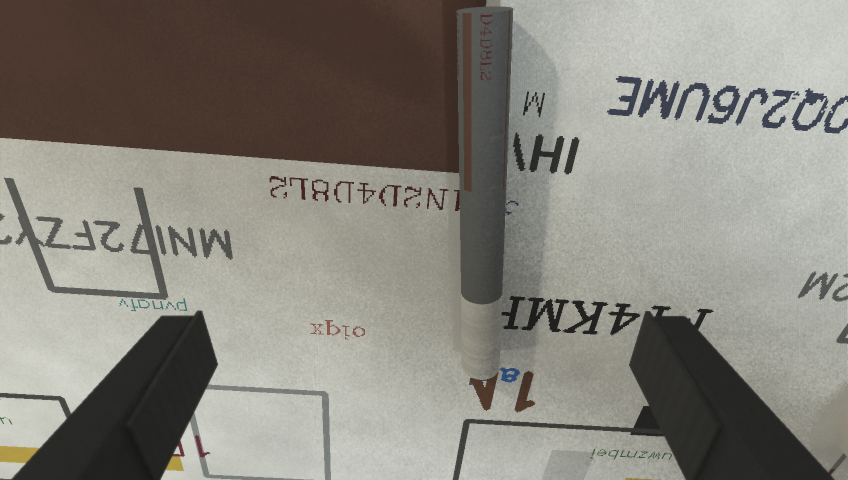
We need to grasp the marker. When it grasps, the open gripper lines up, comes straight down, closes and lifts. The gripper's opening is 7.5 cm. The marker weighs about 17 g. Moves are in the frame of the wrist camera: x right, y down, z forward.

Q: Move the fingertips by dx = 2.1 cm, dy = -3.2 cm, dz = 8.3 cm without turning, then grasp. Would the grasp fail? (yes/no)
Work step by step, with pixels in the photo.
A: Open fingertips: (376, 197) and (592, 198)
Their height above the table: 0.8 cm
Way in: clear.
The fingers overlap it by 0.8 cm from their tips.
Width at the pads: 1.5 cm
Once gripped, the pads press on it about 5° from head-on.
Weight: about 17 g
Center of mass: (482, 225), 1.1 cm horizontally from the middle of where it's gripped
The pads can hold that.
Answer: no
